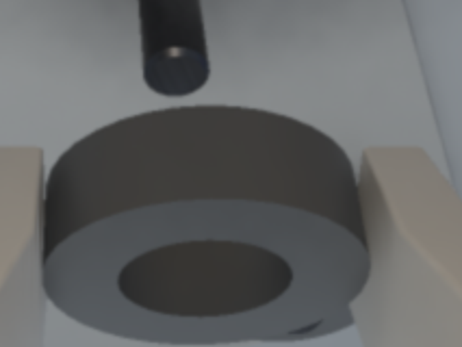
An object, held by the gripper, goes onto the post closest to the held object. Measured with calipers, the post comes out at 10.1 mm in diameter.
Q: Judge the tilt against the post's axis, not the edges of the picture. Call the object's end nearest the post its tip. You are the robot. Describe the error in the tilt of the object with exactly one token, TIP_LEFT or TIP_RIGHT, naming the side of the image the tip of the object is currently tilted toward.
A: TIP_RIGHT

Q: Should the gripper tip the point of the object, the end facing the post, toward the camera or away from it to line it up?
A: Away from it

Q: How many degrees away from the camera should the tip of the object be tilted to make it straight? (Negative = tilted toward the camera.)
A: 10°

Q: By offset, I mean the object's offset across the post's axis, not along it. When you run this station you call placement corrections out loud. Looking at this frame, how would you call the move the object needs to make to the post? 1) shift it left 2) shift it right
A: 1
